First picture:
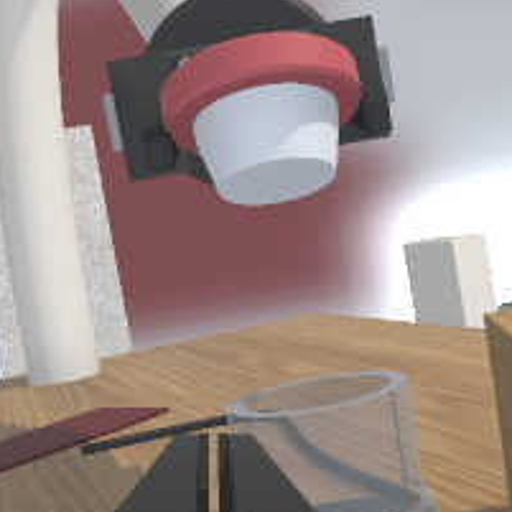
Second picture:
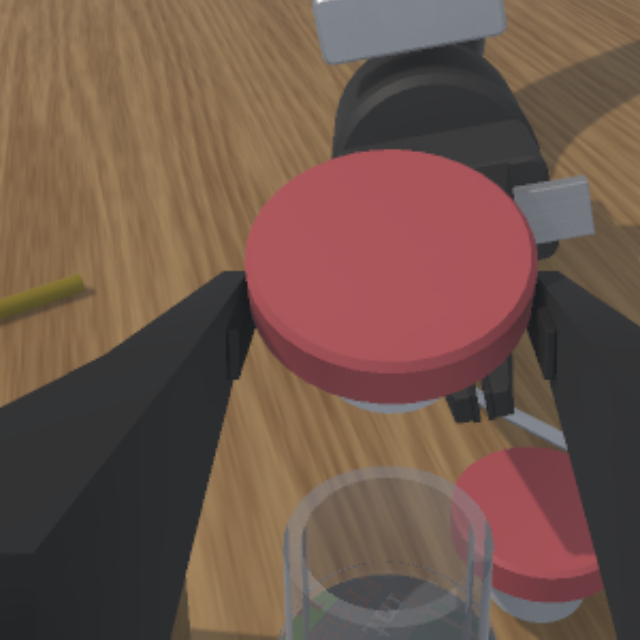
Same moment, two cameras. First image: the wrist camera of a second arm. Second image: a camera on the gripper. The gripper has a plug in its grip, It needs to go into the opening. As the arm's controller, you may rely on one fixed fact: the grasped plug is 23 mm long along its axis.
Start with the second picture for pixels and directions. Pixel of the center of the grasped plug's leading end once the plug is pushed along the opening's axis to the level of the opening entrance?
(388, 557)
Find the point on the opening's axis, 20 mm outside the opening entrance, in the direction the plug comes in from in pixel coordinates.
(389, 444)
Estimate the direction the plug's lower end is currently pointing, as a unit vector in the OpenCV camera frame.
[0.00, 0.78, 0.63]
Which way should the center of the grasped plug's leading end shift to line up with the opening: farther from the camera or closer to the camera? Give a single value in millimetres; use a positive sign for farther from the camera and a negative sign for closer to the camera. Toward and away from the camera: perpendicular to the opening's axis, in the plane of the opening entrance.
4.1
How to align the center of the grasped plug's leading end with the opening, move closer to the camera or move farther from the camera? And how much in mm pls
farther, 4.1 mm
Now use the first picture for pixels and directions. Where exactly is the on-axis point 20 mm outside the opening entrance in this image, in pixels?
(298, 293)
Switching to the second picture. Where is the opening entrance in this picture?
(388, 538)
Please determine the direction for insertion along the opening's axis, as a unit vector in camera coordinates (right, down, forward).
[-0.01, 0.94, 0.35]
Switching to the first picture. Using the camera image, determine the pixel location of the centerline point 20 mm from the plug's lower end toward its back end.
(260, 93)
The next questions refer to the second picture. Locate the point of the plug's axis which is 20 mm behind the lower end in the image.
(391, 258)
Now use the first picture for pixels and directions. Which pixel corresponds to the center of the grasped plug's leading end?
(277, 182)
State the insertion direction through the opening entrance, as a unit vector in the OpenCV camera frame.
[0.18, 0.98, 0.03]
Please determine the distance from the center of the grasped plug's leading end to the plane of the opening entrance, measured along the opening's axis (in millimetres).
42.1 mm
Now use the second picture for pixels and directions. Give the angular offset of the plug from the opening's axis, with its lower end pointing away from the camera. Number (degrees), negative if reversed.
18.7
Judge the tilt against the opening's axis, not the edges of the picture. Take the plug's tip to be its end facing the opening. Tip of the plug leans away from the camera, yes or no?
Yes
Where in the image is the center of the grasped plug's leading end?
(390, 345)
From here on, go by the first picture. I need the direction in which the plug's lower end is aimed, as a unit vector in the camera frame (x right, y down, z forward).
[0.15, 0.94, -0.29]
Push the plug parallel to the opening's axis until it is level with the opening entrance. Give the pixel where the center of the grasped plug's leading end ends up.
(315, 389)
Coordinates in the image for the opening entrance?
(316, 392)
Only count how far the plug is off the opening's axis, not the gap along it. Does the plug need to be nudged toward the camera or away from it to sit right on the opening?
Toward it
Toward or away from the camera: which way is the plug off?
Away from the camera
